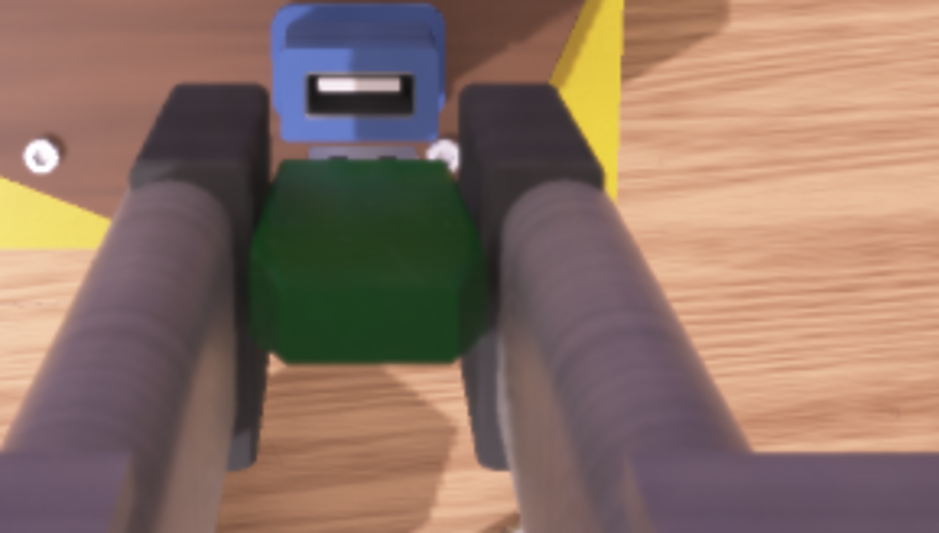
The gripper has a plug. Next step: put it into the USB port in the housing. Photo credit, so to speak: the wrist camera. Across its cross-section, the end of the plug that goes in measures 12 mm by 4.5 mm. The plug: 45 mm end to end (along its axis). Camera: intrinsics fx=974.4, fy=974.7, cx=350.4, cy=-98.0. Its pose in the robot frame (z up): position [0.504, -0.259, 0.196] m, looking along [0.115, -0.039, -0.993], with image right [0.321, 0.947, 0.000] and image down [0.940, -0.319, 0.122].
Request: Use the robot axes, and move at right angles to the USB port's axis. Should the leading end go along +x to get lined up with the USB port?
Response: No
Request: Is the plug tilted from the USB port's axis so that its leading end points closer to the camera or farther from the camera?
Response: Farther
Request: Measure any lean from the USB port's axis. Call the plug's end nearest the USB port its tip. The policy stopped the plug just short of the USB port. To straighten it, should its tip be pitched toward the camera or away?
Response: Its tip should be pitched toward the camera.
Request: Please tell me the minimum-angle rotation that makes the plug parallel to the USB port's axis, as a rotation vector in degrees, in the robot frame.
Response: [3, 8, 0]
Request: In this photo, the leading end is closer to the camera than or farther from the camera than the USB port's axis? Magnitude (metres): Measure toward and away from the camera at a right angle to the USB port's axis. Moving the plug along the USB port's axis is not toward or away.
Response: 0.0058 m farther
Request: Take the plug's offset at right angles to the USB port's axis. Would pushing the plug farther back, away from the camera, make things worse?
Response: Yes
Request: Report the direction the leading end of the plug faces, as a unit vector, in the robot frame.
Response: [0.15, -0.05, -0.99]
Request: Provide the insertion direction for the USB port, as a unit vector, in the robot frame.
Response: [0.00, 0.00, -1.00]
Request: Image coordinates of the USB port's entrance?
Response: (359, 95)
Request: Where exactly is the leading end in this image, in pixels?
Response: (362, 166)
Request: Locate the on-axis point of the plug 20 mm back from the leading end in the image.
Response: (364, 218)
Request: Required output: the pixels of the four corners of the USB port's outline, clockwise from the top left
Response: (306, 74), (412, 74), (412, 115), (306, 115)
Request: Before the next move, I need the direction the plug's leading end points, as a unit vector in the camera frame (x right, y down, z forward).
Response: [0.00, 0.03, 1.00]
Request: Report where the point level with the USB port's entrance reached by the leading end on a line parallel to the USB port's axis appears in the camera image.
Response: (361, 141)
